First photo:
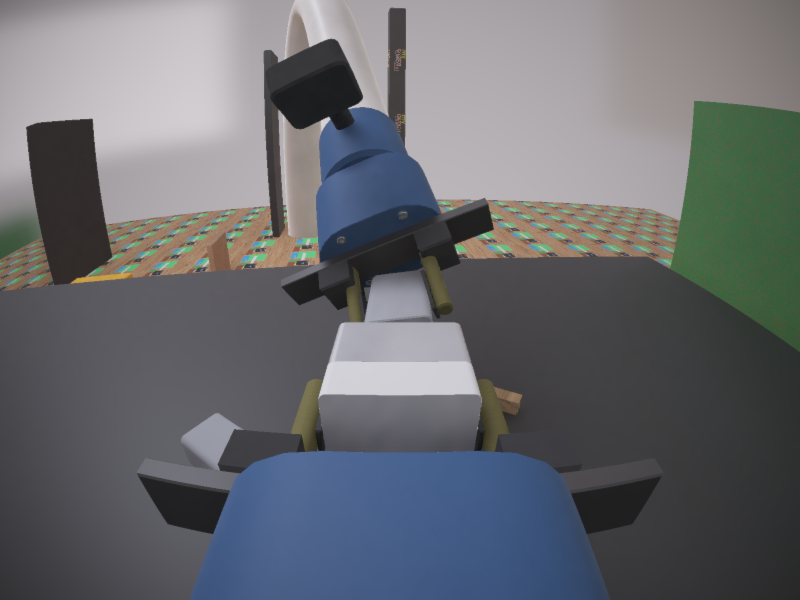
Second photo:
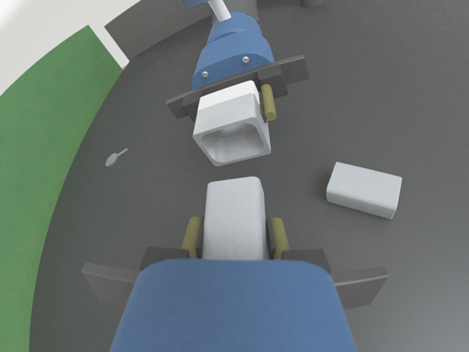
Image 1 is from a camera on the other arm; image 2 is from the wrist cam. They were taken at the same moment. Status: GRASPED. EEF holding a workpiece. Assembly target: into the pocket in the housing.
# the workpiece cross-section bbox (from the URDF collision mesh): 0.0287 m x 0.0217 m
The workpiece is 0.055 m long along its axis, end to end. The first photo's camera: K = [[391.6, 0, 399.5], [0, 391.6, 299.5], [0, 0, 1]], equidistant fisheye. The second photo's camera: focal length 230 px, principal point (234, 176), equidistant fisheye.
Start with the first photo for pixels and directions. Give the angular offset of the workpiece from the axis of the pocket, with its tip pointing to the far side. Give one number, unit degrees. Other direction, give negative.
0

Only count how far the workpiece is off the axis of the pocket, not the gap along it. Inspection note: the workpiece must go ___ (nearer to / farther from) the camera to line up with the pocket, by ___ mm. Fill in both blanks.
Nearer to, 6.7 mm

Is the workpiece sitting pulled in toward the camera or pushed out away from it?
Pushed out away from the camera, 6.7 mm.

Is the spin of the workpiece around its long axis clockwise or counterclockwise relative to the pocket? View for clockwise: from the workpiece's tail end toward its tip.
Clockwise

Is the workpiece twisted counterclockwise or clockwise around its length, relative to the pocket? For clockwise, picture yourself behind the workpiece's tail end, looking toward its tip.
Clockwise

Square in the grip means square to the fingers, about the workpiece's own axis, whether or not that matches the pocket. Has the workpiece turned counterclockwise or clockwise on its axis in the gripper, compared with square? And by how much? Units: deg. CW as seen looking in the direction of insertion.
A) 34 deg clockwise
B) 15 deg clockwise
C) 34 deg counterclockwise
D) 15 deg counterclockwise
D
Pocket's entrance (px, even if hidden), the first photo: (399, 365)
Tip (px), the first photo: (400, 341)
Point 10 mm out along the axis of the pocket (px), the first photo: (399, 350)
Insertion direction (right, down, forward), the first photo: [0.00, 0.40, -0.92]
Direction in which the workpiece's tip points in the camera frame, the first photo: [0.00, 0.40, -0.92]
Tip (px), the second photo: (236, 189)
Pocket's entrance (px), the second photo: (233, 144)
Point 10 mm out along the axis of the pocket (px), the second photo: (232, 157)
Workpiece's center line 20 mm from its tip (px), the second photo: (236, 222)
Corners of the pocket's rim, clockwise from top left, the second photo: (196, 137), (253, 120), (267, 152), (216, 164)
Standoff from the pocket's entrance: 28.0 mm
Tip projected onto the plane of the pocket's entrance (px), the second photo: (236, 151)
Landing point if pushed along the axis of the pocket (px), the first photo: (400, 381)
